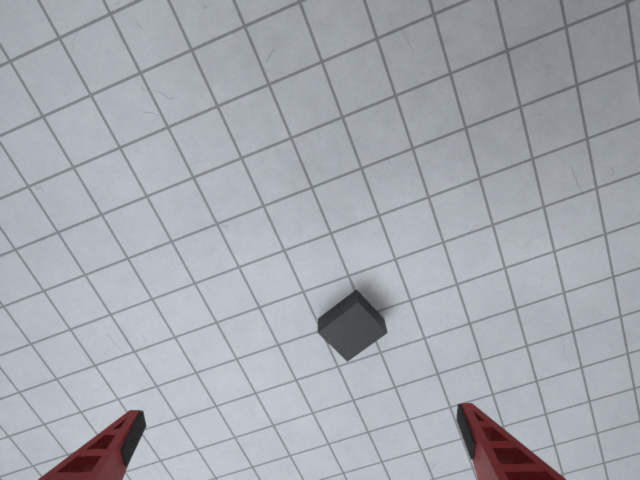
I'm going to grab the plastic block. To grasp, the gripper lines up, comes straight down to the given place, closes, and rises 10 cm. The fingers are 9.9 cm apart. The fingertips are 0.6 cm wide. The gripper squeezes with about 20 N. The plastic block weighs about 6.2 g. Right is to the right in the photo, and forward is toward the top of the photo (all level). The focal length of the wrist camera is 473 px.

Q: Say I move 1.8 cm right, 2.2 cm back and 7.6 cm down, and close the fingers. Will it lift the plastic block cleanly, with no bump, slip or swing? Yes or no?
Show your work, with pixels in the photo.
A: Open fingertips: (243, 341) and (448, 336)
Their height above the table: 0.7 cm
Way in: clear.
The fingers overlap it by 0.6 cm from their tips.
They meet a corner or a slope.
That's too steep for friction to hold.
Answer: No
